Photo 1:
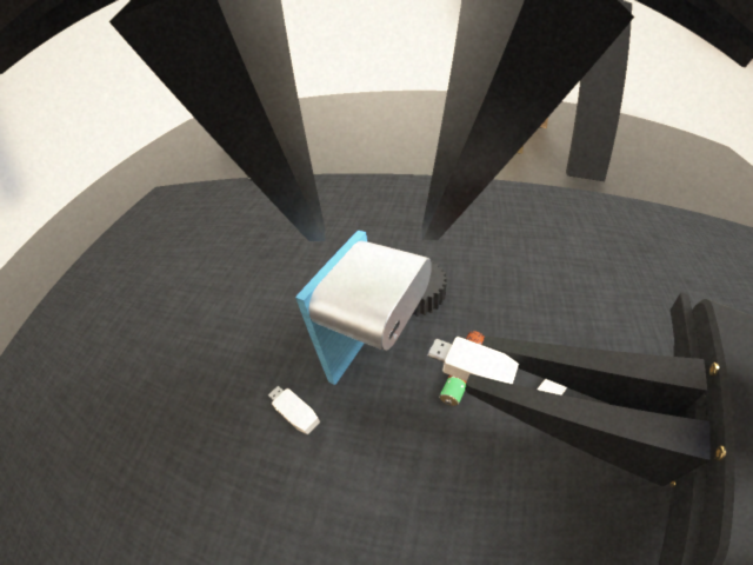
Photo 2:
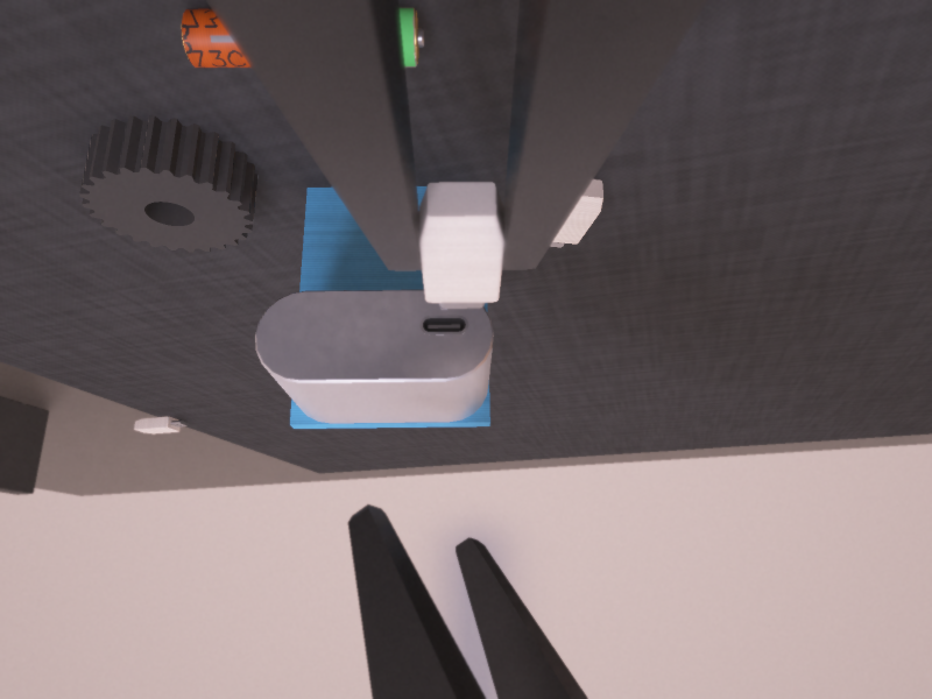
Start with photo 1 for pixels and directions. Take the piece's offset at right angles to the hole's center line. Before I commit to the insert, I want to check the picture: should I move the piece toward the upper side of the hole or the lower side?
Move it toward the upper side in the picture.
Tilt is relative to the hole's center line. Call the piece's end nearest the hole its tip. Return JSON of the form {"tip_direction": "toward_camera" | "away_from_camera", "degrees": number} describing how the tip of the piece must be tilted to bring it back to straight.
{"tip_direction": "away_from_camera", "degrees": 2.4}
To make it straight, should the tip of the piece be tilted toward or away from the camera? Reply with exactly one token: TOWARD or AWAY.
AWAY
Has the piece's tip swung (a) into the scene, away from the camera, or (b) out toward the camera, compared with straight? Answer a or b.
b
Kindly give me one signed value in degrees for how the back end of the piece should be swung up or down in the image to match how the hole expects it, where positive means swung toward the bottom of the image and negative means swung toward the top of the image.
-1.8°
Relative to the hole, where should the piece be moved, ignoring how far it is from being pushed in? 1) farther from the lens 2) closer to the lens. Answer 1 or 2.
1
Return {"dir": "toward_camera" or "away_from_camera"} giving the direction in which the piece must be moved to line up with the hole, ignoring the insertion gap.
{"dir": "away_from_camera"}
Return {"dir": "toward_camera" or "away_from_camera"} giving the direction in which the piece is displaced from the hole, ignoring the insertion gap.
{"dir": "toward_camera"}
